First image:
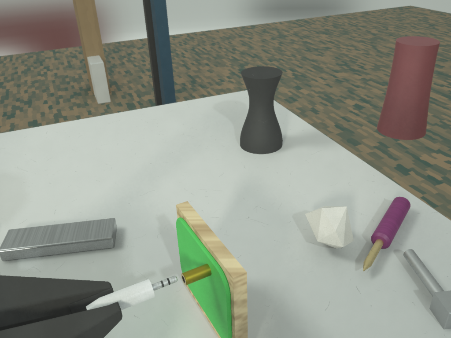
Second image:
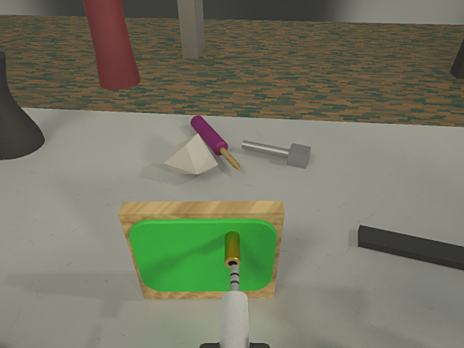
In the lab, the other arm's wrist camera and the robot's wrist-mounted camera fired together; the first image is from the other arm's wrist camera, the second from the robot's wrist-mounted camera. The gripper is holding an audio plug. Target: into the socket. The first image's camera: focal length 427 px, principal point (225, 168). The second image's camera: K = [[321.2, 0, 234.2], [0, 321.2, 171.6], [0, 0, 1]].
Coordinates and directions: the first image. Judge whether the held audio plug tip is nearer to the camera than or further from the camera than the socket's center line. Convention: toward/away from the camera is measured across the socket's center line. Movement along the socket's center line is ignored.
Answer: nearer
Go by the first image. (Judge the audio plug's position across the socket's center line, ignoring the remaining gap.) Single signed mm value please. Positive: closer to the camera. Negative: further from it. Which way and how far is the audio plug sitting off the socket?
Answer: 3.1
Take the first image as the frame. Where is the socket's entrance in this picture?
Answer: (183, 279)
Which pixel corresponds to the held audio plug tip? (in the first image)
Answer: (176, 278)
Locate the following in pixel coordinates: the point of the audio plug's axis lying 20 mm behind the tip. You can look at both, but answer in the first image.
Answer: (140, 292)
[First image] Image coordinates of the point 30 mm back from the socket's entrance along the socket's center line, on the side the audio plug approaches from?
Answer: (129, 300)
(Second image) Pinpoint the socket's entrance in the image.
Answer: (232, 263)
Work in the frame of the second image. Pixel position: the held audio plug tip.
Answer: (234, 266)
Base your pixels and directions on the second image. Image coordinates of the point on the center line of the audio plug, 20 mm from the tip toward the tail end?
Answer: (234, 313)
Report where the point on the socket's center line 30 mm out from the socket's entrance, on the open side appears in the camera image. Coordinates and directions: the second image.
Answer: (233, 335)
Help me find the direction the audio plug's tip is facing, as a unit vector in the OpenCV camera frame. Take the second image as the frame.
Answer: [0.00, -0.61, 0.79]
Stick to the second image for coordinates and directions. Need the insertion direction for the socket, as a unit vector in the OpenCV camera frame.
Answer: [-0.01, -0.61, 0.79]
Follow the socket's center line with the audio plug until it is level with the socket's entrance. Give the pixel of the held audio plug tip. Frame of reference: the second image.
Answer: (234, 258)
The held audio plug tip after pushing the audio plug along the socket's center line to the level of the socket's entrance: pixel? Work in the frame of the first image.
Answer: (183, 275)
